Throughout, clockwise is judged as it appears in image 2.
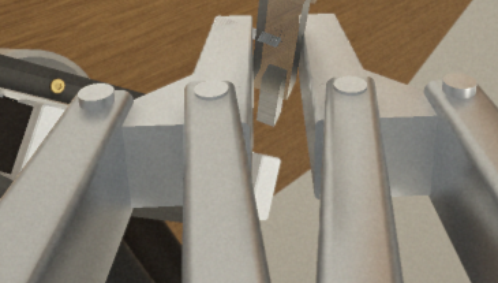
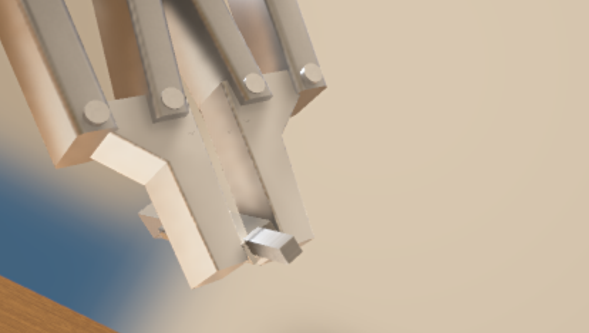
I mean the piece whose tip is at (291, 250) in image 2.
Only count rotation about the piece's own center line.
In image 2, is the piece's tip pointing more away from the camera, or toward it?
toward
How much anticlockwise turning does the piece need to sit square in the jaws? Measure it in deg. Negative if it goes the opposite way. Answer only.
-24
